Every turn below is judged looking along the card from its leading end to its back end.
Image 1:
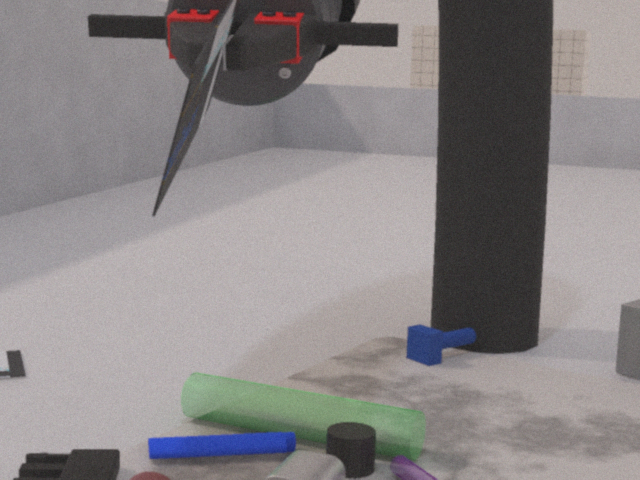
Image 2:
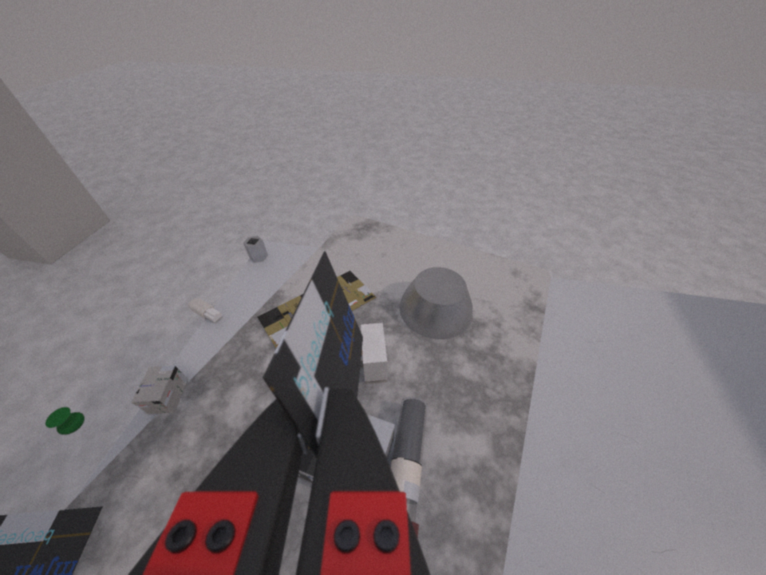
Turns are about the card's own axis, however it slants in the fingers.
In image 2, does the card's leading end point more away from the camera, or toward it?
Away

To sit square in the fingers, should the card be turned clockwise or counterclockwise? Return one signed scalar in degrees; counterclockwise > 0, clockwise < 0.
18
